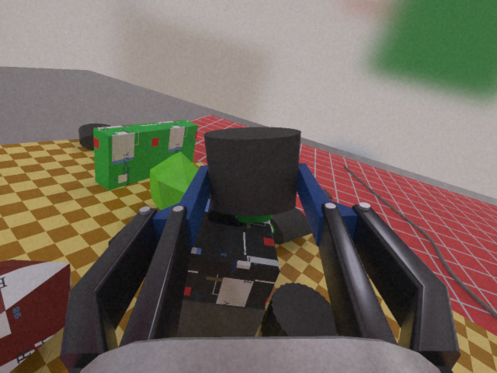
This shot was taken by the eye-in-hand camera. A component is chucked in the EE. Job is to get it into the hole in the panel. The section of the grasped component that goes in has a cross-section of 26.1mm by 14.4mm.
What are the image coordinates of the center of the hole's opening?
(226, 217)

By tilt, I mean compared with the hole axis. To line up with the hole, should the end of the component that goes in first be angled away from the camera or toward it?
toward

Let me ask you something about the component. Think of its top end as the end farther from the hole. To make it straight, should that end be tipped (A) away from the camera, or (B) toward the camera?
A

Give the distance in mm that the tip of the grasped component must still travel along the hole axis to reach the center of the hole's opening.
3.5 mm

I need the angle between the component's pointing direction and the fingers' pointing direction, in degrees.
90.0 deg

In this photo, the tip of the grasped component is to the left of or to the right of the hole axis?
Right

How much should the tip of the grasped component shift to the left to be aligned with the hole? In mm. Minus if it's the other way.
18.2

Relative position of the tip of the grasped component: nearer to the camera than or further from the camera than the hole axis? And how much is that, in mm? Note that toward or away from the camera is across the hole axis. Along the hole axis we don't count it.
Further, 5.2 mm

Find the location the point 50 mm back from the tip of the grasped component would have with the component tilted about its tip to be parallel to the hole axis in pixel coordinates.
(274, 151)

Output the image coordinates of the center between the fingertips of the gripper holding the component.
(253, 175)

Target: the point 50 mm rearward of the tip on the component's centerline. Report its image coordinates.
(252, 149)

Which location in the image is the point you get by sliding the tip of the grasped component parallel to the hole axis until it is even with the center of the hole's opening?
(252, 220)

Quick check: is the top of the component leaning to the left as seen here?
Yes.

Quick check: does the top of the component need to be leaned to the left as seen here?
No.

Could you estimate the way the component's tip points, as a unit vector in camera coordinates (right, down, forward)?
[0.03, 0.89, 0.46]

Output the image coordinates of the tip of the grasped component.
(254, 216)
